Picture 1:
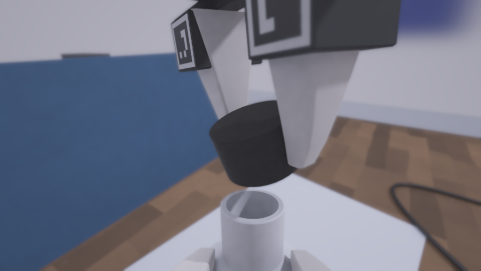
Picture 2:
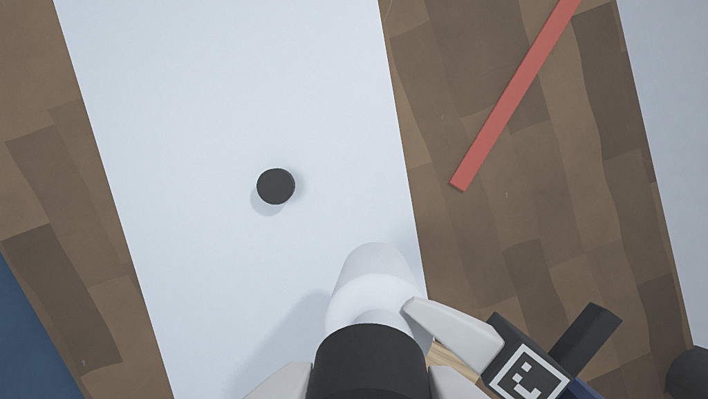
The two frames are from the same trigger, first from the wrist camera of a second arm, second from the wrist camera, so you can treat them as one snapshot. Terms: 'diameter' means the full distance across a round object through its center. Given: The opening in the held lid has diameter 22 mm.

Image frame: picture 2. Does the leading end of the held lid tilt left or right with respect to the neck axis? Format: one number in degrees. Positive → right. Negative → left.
1

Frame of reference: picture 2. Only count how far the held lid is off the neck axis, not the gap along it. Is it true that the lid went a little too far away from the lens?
No

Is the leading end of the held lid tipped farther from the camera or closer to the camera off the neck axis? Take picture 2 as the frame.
closer

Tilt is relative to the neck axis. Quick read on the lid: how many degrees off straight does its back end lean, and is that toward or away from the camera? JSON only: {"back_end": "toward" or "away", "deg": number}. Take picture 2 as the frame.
{"back_end": "away", "deg": 22}

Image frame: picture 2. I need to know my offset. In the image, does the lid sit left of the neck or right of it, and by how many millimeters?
Left of it, 3 mm

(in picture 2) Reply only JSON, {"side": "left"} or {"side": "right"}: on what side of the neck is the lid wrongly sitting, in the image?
{"side": "left"}
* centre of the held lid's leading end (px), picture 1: (264, 160)
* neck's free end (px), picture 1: (252, 203)
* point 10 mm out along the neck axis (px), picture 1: (252, 174)
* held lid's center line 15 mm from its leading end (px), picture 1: (250, 121)
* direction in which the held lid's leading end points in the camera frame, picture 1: [0.32, 0.85, 0.42]
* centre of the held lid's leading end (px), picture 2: (369, 364)
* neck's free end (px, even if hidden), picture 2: (380, 367)
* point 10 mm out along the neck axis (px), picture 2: (381, 389)
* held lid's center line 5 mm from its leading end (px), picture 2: (369, 383)
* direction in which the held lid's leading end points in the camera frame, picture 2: [0.05, -0.40, 0.92]
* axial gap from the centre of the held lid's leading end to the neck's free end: 12 mm
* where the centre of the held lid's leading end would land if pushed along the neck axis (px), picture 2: (369, 341)
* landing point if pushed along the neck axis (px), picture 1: (263, 193)

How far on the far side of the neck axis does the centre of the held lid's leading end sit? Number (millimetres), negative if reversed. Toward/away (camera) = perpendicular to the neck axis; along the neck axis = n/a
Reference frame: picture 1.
7

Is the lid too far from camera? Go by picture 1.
Yes
